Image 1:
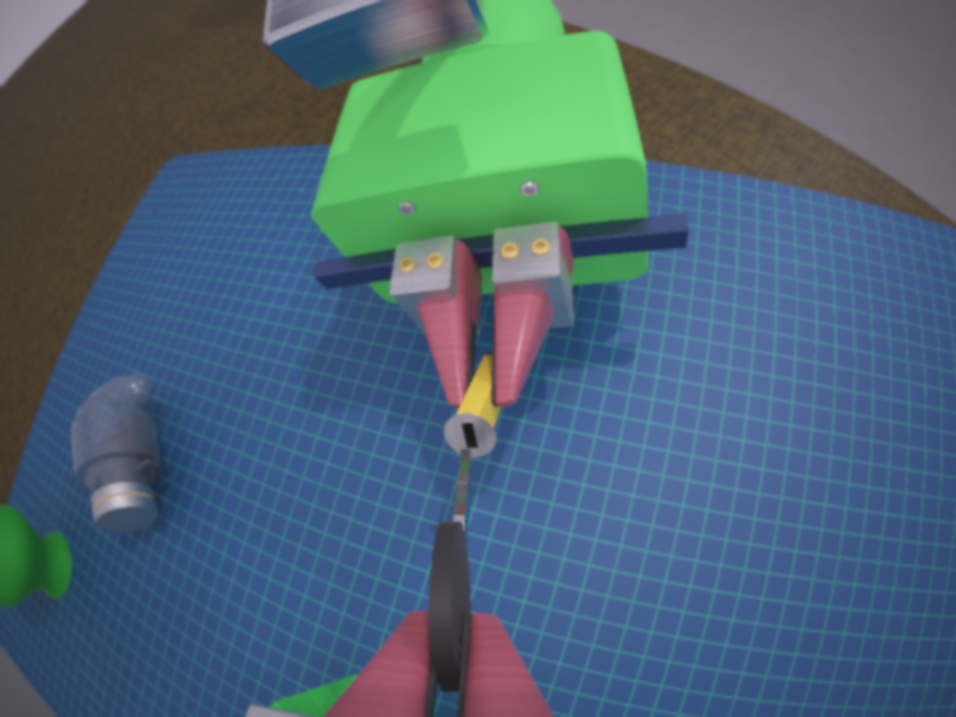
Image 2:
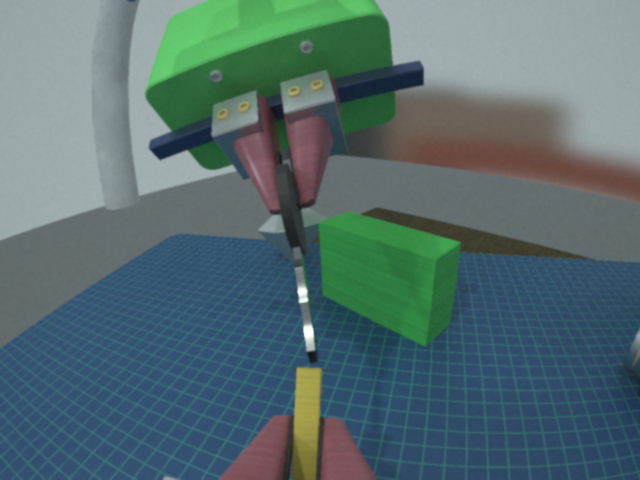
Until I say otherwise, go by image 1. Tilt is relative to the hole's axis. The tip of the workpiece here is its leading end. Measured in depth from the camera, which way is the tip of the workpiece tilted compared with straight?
Away from the camera
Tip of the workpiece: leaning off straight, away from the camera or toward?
Away
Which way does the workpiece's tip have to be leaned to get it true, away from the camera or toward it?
Toward
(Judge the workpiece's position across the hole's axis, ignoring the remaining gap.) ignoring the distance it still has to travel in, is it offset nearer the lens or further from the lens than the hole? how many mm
further from the lens, 3 mm
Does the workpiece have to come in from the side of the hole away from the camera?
Yes
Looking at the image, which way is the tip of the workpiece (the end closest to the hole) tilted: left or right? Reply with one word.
left
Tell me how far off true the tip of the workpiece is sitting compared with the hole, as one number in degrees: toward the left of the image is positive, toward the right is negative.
9°
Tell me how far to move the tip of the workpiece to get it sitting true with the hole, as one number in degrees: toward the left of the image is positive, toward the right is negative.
-9°
